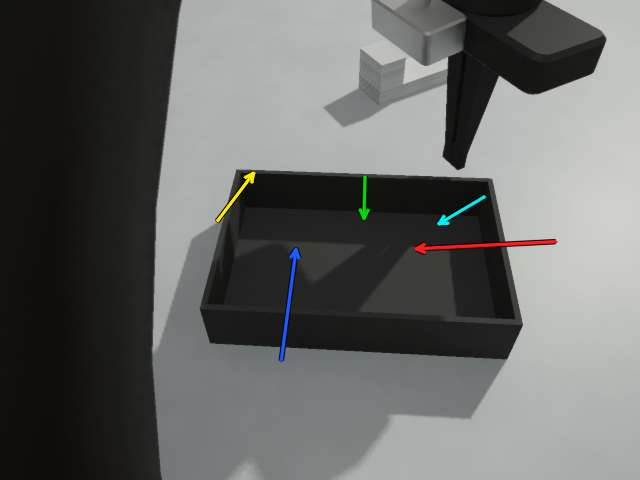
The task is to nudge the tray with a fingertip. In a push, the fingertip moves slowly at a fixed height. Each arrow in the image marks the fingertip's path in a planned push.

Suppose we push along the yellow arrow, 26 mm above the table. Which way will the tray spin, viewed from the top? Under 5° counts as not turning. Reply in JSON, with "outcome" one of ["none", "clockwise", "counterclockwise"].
{"outcome": "clockwise"}
